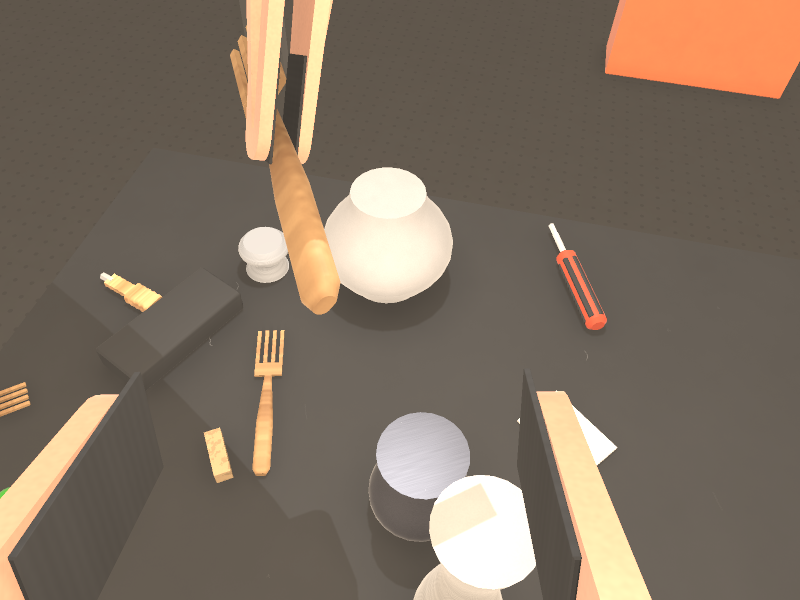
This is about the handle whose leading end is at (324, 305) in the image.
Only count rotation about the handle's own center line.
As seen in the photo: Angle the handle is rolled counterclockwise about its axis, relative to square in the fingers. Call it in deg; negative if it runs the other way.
-18
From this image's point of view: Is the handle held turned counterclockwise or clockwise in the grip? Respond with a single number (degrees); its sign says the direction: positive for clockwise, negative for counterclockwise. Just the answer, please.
18
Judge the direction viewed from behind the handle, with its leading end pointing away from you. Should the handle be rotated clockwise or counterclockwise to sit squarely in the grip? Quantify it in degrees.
18 deg clockwise
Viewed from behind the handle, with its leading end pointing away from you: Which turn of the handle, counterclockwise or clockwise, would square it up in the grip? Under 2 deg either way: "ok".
Clockwise
